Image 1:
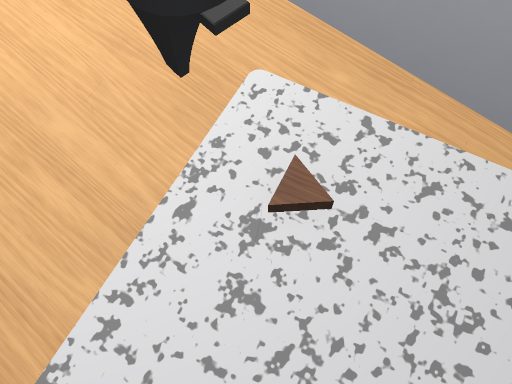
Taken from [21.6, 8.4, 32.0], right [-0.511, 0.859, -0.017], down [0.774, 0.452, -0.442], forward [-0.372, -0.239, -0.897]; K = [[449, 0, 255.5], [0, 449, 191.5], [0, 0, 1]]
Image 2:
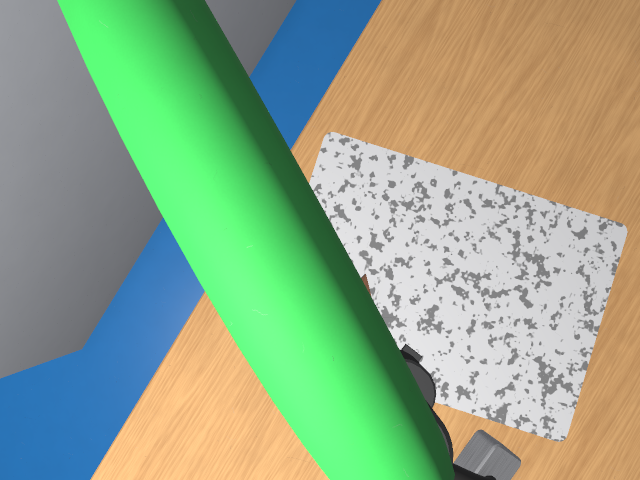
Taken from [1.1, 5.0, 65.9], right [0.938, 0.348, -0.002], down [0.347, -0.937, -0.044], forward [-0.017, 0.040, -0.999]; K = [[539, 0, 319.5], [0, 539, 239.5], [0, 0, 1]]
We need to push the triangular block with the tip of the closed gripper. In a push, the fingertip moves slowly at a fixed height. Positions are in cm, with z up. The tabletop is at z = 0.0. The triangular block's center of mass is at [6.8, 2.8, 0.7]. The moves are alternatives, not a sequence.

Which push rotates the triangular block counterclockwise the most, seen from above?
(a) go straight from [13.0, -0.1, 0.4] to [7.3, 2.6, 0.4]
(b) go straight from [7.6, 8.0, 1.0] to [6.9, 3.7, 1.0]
(b)

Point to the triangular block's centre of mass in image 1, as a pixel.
[298, 190]

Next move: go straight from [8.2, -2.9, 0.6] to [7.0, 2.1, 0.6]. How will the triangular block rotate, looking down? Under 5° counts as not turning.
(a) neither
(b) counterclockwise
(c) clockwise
a

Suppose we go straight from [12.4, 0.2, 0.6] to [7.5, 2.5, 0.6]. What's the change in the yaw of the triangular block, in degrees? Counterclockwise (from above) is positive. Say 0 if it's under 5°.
0

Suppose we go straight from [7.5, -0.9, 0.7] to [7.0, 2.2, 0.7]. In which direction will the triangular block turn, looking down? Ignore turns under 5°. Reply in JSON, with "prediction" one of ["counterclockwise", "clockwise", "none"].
{"prediction": "none"}

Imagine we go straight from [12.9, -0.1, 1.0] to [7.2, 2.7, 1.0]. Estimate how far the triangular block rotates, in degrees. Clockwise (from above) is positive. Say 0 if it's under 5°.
0

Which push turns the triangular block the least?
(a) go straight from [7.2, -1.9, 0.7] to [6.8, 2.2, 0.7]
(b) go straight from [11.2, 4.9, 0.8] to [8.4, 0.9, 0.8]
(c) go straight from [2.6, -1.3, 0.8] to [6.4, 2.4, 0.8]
(a)
